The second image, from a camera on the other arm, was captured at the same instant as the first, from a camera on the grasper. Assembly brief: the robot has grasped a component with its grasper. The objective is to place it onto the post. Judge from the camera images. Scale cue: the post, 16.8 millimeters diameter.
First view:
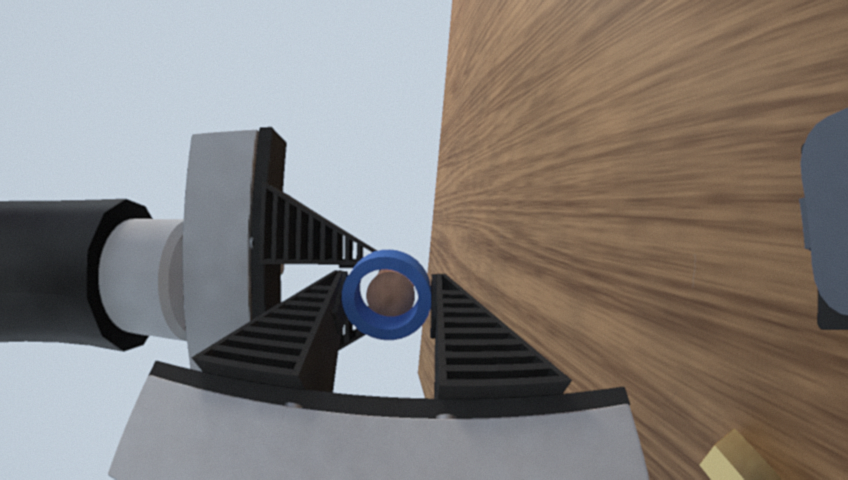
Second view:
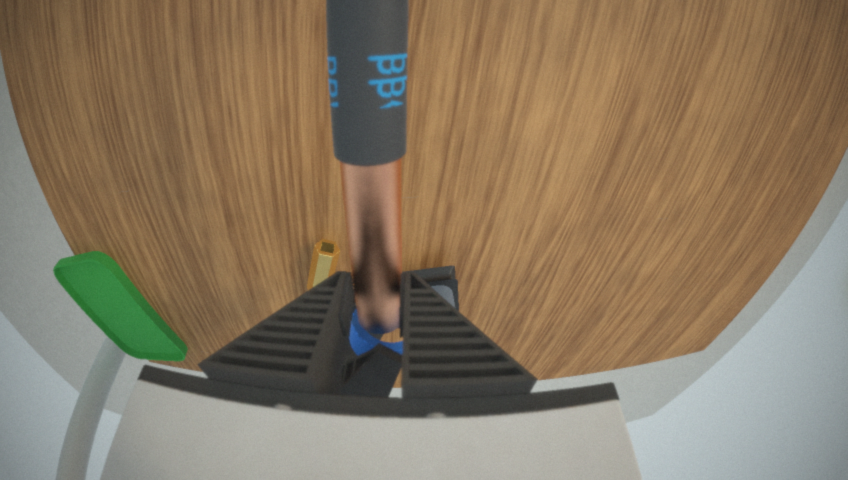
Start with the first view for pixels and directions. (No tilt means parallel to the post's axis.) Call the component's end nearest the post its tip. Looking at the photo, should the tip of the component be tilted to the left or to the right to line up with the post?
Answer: To the left.
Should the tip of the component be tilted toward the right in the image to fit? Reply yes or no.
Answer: no
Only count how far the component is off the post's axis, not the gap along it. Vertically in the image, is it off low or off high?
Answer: High
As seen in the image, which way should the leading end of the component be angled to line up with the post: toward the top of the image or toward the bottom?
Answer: bottom
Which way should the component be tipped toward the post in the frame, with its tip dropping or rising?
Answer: dropping
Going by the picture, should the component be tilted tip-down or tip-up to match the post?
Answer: tip-down
